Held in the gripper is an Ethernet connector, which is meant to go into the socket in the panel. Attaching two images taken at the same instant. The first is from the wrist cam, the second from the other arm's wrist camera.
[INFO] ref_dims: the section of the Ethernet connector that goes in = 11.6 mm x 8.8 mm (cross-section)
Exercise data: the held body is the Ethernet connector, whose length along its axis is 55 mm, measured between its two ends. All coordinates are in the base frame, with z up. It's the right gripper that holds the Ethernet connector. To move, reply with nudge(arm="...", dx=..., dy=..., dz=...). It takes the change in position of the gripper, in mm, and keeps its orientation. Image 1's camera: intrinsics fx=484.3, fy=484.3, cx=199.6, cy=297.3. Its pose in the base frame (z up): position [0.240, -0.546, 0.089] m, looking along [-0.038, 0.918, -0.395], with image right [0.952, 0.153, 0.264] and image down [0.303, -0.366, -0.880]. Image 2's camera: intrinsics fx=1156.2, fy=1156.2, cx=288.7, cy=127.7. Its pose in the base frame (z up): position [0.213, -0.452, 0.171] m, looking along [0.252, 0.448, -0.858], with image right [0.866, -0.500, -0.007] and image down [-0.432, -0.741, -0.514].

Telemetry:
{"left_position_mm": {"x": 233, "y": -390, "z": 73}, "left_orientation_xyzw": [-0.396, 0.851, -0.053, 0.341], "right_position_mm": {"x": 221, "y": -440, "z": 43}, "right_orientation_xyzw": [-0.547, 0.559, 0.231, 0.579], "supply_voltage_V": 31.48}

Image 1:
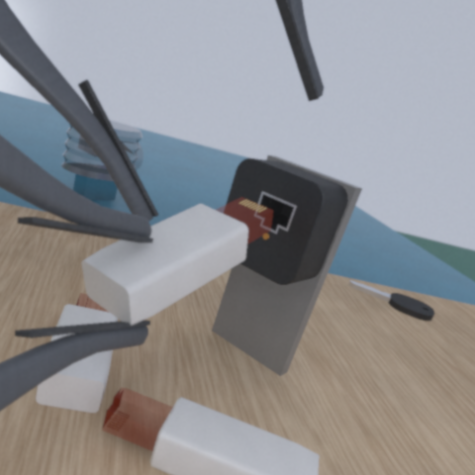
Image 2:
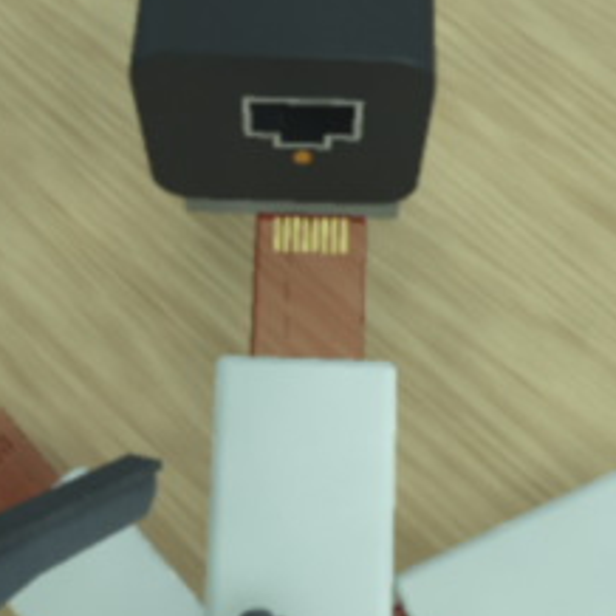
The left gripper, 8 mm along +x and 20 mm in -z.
nudge(arm="left", dx=8, dy=0, dz=-20)
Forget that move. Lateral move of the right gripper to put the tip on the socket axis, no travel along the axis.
nudge(arm="right", dx=-1, dy=1, dz=0)
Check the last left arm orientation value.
[-0.396, 0.851, -0.053, 0.341]
